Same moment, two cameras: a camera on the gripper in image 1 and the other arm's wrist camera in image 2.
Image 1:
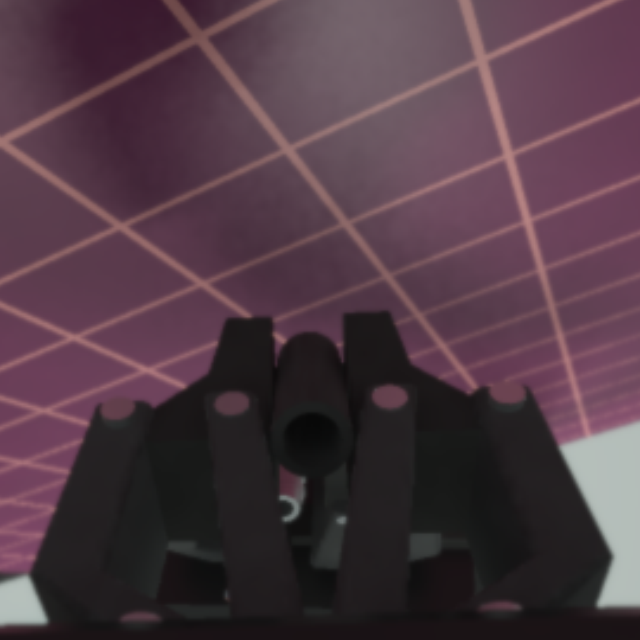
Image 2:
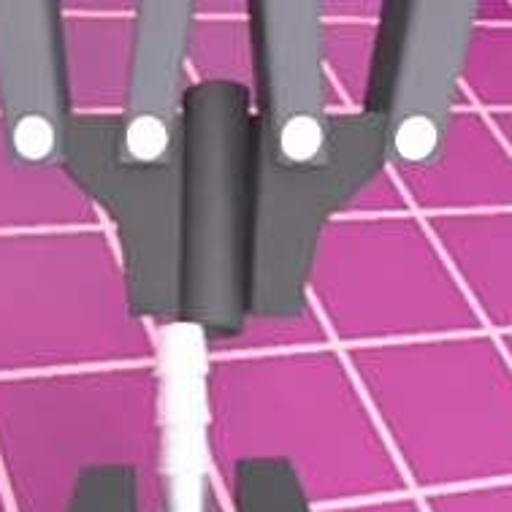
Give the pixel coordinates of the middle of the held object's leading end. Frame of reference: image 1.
[309, 362]

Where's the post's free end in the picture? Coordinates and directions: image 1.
[283, 508]

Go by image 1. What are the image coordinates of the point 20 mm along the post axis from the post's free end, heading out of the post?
[275, 577]

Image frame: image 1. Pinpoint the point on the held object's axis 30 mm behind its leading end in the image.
[311, 426]

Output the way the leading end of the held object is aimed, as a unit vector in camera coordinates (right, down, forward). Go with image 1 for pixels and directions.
[0.03, -0.42, 0.91]

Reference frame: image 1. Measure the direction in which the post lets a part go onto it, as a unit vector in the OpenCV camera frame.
[0.08, -0.55, 0.83]

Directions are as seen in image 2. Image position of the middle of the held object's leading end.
[211, 332]

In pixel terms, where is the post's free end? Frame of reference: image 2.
[179, 326]

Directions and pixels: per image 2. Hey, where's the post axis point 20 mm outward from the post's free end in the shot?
[173, 156]

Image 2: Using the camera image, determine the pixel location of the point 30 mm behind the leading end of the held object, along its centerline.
[215, 131]

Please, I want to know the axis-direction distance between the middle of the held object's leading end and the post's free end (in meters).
0.001 m

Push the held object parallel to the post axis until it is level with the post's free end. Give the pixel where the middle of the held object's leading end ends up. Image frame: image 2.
[211, 338]

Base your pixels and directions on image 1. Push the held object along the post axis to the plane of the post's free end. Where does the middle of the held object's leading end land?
[309, 360]

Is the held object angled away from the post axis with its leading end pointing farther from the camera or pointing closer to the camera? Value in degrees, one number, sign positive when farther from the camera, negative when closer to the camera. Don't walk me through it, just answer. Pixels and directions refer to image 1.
9

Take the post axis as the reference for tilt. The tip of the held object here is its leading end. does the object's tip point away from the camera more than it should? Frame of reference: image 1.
yes

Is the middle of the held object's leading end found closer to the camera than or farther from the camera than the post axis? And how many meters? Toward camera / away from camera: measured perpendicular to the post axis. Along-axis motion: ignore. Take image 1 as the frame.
closer, 0.030 m

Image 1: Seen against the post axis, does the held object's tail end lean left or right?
right

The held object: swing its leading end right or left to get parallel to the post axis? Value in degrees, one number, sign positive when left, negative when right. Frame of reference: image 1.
-2

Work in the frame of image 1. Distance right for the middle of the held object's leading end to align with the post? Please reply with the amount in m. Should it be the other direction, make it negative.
-0.002

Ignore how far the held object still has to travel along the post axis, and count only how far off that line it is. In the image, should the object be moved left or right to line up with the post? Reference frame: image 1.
Left
